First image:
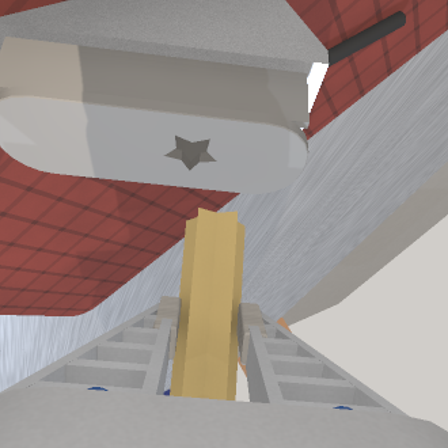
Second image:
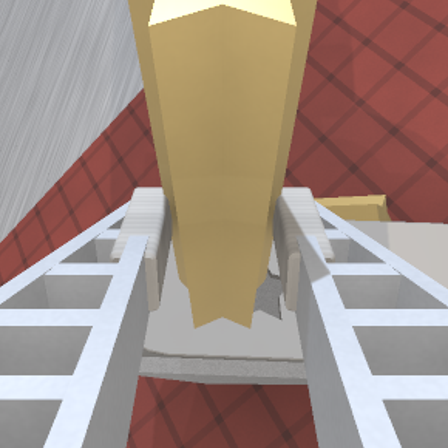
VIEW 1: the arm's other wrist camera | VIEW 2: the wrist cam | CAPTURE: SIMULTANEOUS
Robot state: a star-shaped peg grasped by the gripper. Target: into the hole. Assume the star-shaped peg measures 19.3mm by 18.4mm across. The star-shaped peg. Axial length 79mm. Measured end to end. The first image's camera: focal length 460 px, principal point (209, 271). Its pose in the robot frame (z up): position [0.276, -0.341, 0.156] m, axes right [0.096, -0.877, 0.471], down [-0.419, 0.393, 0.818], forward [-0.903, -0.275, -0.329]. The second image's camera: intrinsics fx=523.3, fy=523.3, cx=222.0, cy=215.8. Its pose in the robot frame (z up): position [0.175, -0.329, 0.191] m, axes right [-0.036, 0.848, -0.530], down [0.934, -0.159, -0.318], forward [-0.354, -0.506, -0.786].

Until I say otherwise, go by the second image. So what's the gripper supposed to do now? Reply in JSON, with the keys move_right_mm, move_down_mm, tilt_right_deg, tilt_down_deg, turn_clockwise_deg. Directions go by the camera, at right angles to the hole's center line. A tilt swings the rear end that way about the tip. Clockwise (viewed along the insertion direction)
{"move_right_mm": 10.3, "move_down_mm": -8.0, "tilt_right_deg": 0, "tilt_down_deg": 9, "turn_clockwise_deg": 2}
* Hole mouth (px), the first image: (191, 153)
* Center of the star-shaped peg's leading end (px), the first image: (216, 219)
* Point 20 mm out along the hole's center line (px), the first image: (186, 198)
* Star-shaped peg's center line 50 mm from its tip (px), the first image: (204, 380)
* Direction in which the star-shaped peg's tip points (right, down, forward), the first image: [0.07, -0.96, 0.28]
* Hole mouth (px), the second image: (259, 289)
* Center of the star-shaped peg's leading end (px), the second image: (222, 292)
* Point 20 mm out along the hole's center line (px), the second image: (264, 271)
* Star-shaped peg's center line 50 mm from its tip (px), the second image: (222, 158)
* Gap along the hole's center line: 32.4 mm
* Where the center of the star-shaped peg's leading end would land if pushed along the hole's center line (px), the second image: (223, 318)
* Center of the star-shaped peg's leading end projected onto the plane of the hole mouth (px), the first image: (221, 140)
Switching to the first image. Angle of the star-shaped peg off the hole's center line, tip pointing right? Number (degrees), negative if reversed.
0
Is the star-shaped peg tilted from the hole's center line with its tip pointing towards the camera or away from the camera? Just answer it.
Towards
